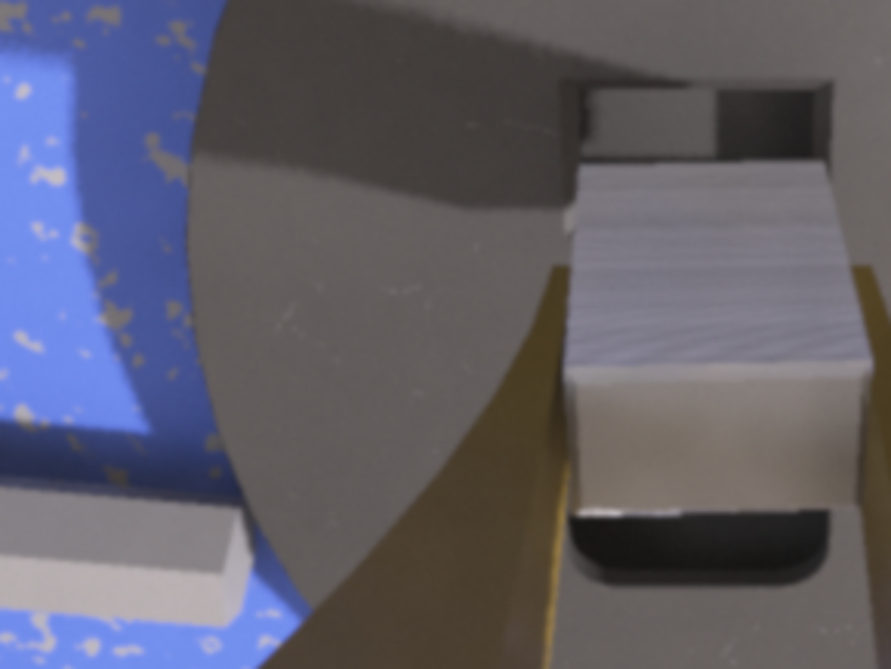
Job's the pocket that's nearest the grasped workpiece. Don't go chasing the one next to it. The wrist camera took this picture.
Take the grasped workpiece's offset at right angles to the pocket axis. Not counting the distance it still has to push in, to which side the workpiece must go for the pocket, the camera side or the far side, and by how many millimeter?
To the camera side, 2 mm.
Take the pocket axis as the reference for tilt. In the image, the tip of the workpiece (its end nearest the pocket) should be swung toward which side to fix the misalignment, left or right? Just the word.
right
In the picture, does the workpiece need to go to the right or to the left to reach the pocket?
It needs to go to the left.
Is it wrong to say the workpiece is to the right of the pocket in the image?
No
